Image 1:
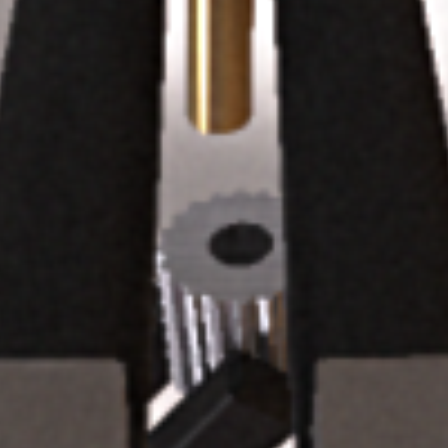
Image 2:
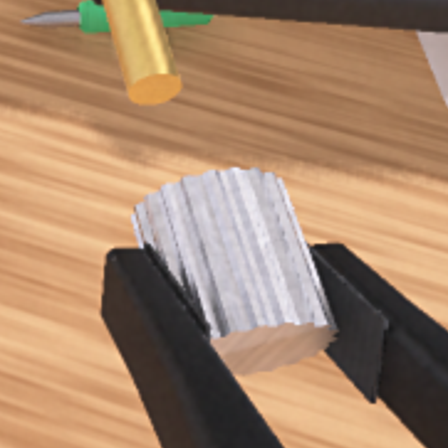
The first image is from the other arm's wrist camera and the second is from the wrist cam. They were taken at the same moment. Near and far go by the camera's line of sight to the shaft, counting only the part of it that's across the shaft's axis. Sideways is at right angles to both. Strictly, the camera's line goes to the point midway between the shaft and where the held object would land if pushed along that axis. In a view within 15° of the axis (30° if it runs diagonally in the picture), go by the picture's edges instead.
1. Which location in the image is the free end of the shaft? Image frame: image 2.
(154, 89)
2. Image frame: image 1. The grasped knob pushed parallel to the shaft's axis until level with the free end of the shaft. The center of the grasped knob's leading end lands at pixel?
(242, 135)
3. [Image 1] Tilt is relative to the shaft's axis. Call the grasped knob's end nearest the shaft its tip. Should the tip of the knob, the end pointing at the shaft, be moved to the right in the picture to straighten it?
Yes
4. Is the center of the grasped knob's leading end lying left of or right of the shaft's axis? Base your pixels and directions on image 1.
Right
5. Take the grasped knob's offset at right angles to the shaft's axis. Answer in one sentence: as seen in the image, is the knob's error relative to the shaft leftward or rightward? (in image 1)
Its error is rightward.
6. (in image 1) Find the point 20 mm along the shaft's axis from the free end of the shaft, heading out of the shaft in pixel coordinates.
(219, 245)
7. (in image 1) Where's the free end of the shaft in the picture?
(219, 113)
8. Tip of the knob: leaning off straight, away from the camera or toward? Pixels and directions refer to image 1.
Away
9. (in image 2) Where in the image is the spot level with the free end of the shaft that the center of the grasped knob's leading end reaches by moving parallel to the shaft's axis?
(175, 100)
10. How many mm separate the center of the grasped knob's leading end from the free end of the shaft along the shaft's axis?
16.3 mm
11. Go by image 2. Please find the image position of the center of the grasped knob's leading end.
(206, 202)
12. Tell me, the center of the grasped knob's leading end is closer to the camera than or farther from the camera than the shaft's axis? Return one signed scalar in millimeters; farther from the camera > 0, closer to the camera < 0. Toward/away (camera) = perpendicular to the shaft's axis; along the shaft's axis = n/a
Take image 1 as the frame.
-3.7
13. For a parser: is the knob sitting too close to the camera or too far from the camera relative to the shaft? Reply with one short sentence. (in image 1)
It is too close to the camera.
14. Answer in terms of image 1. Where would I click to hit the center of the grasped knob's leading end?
(240, 244)
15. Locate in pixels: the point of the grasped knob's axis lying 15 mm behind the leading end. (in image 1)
(249, 339)
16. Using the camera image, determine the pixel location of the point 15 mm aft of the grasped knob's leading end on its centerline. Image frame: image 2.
(242, 315)
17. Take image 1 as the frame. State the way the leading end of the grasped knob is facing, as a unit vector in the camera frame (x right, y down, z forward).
[-0.06, -0.85, -0.52]
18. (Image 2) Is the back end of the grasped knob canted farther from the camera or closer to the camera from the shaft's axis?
Farther
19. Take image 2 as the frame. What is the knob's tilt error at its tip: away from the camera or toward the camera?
The tip is off by 5° toward the camera.
